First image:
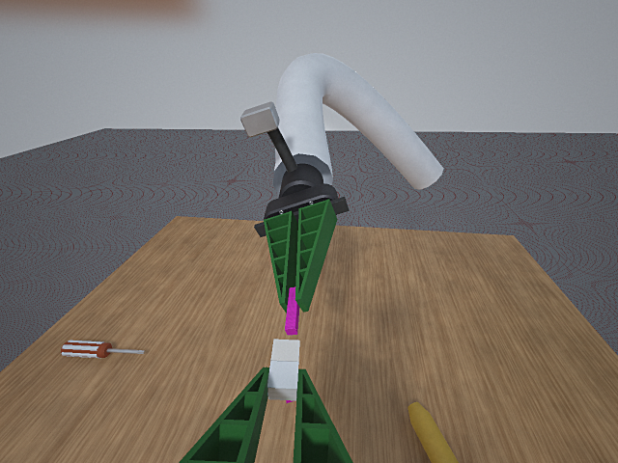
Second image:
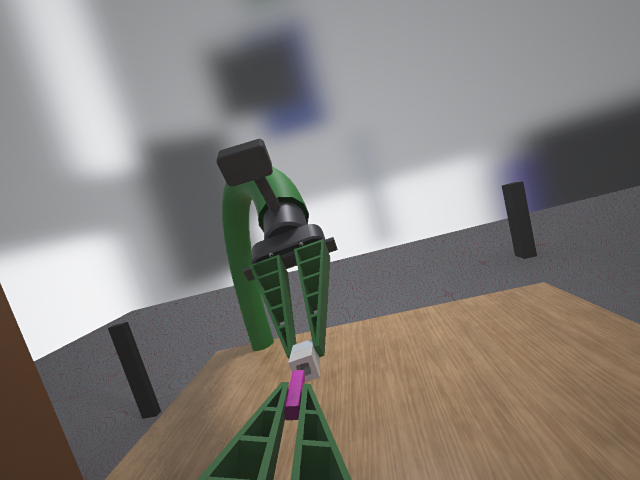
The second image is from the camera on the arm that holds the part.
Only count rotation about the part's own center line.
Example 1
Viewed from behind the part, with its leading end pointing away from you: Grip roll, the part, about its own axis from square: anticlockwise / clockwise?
Anticlockwise

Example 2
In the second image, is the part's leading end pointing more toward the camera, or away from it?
Away

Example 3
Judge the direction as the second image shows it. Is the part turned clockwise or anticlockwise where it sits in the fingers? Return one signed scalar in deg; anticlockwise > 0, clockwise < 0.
8

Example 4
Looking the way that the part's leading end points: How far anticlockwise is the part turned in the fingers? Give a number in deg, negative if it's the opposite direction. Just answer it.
8

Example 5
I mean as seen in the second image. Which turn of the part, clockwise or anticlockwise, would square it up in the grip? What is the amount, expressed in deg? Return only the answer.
Clockwise, 8 degrees
